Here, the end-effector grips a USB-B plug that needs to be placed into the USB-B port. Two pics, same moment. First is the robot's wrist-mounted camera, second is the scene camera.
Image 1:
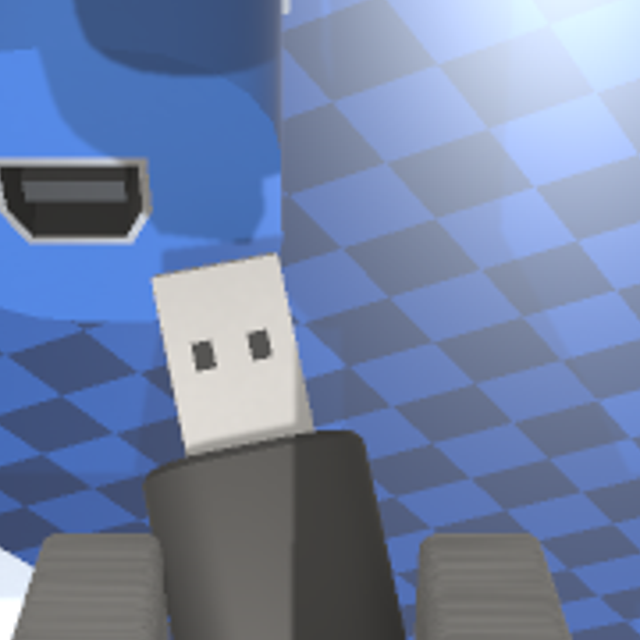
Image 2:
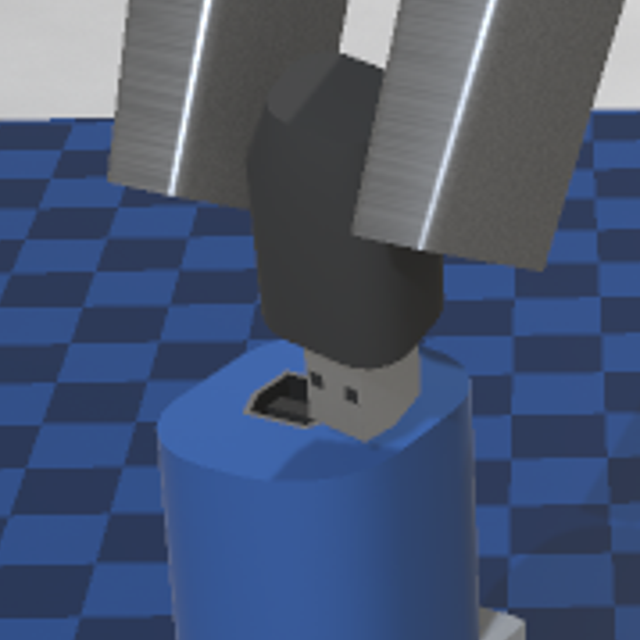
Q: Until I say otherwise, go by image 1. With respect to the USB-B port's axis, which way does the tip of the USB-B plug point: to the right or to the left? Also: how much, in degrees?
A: left, 13.2°
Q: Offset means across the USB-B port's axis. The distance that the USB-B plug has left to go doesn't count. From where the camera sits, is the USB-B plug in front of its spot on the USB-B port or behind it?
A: behind
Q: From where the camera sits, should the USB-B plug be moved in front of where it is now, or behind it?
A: in front
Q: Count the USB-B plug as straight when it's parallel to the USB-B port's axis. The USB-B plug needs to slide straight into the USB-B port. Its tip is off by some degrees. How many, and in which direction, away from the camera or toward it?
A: 17.2 degrees, toward the camera.
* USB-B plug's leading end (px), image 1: [214, 277]
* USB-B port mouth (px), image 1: [73, 201]
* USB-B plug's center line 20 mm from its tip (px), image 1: [276, 582]
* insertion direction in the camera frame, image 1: [0.00, -0.90, 0.43]
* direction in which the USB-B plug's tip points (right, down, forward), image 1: [-0.20, -0.97, 0.13]
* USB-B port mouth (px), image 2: [302, 401]
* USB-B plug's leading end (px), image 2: [360, 404]
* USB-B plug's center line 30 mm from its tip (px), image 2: [342, 152]
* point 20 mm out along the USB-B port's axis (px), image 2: [288, 196]
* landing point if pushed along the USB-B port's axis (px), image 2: [361, 438]
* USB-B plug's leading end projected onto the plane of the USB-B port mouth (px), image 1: [215, 234]
